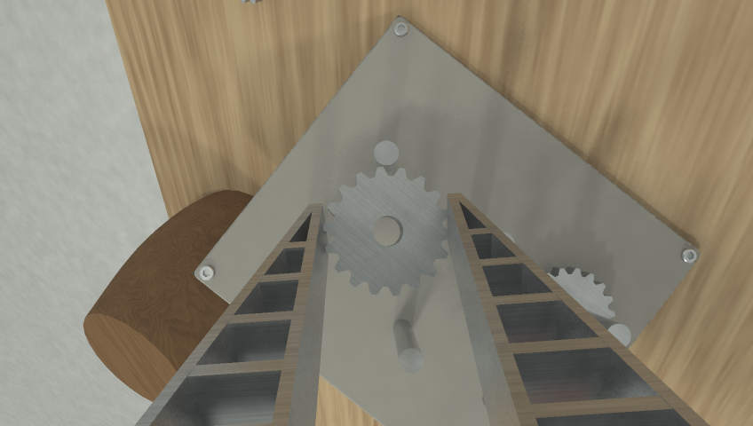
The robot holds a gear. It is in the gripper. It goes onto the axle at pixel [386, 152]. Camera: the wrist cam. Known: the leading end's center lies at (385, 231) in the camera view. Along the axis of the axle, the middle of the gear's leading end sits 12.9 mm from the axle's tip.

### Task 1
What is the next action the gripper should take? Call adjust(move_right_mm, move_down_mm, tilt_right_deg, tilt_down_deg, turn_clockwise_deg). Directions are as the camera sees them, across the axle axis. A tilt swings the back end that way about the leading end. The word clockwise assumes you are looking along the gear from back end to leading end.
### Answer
adjust(0.6, -28.1, -3, 3, 0)
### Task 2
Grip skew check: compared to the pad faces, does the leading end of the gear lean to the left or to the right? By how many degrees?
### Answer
Left, 5 deg
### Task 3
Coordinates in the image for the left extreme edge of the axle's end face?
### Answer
(374, 152)
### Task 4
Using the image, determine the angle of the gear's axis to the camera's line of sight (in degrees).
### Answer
5 deg
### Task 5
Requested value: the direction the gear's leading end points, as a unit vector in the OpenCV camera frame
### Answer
[-0.07, 0.06, 1.00]
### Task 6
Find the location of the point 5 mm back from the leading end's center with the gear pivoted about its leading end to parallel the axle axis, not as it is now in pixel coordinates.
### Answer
(386, 231)
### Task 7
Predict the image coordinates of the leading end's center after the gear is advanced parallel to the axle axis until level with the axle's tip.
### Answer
(384, 231)
